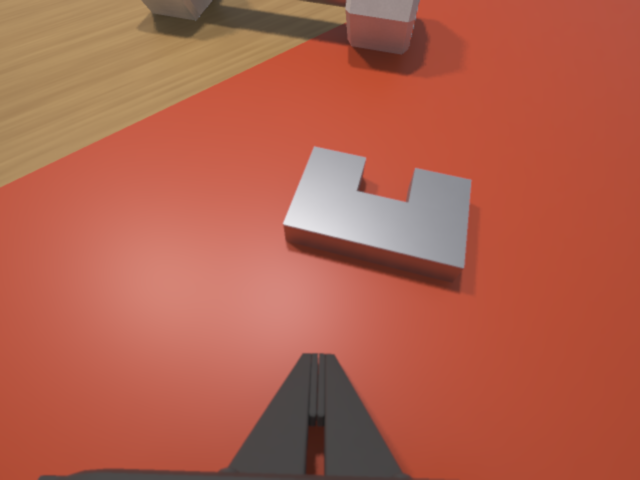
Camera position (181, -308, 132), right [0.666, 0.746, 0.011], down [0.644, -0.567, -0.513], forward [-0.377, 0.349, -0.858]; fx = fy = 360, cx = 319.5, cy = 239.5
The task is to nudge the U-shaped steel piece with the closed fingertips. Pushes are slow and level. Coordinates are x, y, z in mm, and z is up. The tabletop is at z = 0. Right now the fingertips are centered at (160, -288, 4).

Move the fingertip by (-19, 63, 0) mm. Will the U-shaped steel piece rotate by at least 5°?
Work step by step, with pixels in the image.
The push goes from (318, 357) to (398, 223).
In the image, it goes mostly up.
The center of mass is at (377, 213).
The push's line passes right of the center of mass.
Pushing up, right of the center of mass, turns it counterclockwise.
Answer: Yes
